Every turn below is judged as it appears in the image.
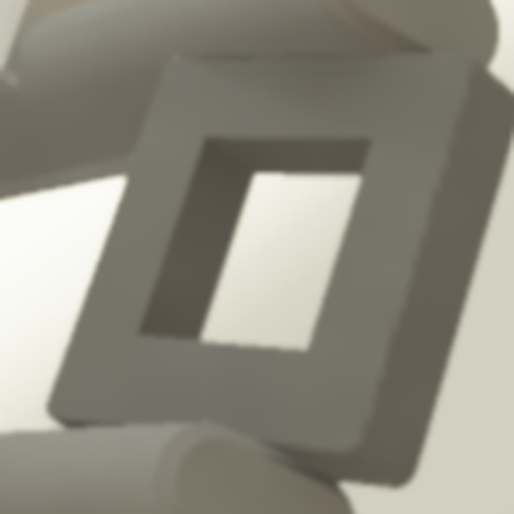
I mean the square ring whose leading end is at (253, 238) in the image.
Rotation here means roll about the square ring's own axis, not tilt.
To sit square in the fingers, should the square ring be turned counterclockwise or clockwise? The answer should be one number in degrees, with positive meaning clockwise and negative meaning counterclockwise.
0
